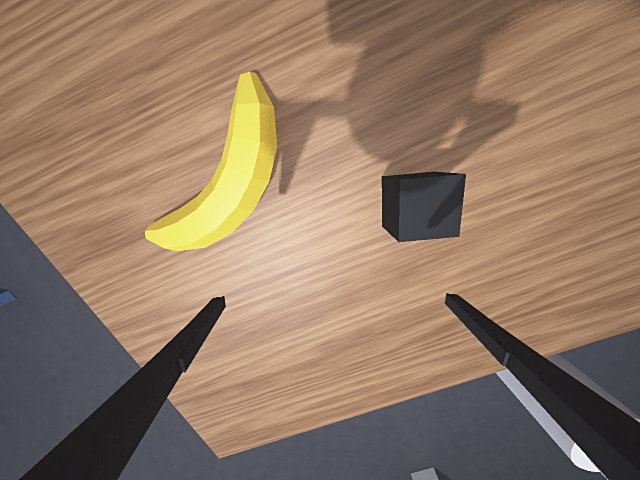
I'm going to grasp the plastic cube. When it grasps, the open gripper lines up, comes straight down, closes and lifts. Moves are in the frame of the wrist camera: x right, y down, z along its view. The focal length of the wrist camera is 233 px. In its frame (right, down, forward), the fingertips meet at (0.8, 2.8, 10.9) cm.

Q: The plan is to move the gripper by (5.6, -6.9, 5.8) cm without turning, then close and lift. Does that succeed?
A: Yes

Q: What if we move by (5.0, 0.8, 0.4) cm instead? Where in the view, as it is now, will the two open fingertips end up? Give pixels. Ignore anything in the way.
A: (333, 315) and (543, 311)

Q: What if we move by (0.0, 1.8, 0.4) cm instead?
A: (228, 336) and (440, 332)

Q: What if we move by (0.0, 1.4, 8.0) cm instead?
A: (265, 292) and (392, 290)

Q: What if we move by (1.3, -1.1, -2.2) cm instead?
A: (235, 288) and (510, 285)
